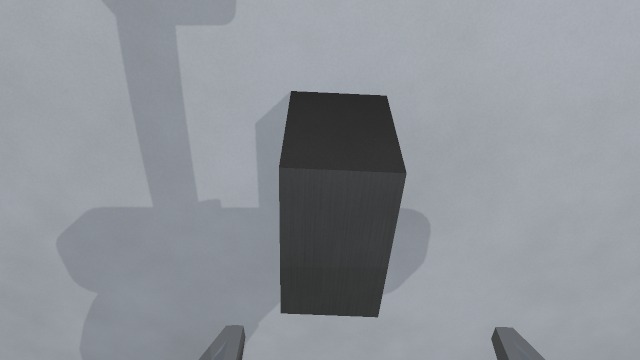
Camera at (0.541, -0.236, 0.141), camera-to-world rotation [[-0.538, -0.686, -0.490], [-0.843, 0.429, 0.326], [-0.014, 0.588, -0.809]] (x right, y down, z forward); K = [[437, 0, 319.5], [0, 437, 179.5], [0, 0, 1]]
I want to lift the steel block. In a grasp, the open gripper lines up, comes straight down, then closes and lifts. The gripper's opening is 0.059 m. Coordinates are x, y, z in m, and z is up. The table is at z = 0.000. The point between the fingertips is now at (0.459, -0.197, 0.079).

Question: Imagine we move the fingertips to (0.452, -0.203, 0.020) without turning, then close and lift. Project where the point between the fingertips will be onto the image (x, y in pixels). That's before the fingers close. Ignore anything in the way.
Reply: (379, 191)

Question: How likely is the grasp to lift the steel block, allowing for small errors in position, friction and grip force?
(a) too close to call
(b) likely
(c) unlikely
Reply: c

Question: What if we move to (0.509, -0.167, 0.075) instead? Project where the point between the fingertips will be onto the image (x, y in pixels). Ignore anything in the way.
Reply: (128, 237)

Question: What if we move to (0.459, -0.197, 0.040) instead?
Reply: (358, 224)
